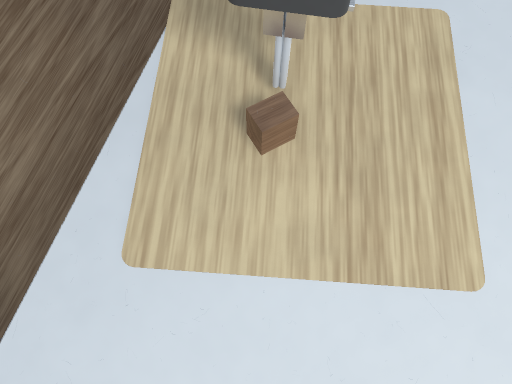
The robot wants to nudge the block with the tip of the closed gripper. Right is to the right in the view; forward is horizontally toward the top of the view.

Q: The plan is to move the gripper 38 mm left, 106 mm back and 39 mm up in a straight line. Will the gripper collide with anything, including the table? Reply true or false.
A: true
